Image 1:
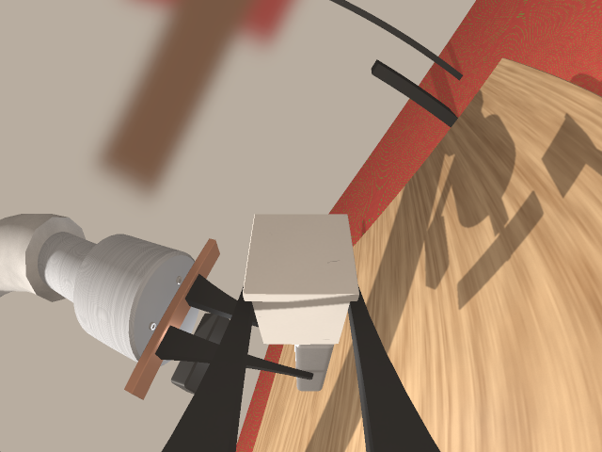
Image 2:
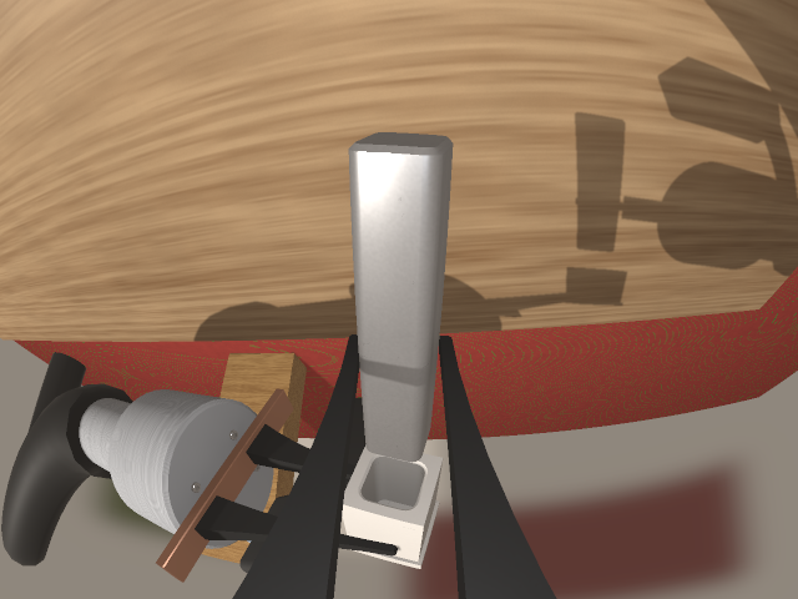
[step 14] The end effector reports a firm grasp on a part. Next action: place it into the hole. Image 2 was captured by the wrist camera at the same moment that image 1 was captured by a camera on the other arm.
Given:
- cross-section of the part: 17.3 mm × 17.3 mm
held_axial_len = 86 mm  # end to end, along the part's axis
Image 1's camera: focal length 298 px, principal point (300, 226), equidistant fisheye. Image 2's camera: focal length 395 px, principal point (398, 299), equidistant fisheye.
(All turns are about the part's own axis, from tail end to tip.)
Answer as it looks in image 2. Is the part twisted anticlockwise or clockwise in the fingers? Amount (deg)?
Clockwise, 14.8°
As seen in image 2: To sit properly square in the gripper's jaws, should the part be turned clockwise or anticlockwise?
Anticlockwise
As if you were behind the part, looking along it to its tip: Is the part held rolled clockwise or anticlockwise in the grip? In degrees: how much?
Clockwise, 14.8°
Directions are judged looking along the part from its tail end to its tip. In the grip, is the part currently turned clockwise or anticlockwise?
Clockwise
